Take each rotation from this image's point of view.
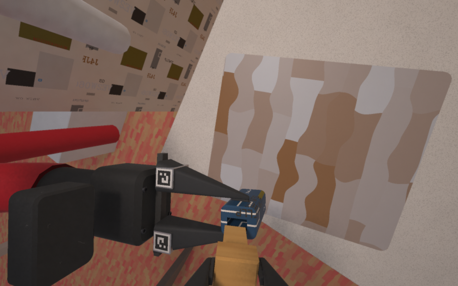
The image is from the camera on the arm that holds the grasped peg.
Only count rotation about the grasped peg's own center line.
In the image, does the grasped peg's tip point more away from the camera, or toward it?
Away

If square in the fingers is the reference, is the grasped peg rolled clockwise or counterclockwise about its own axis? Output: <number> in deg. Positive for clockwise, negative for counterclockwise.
+7
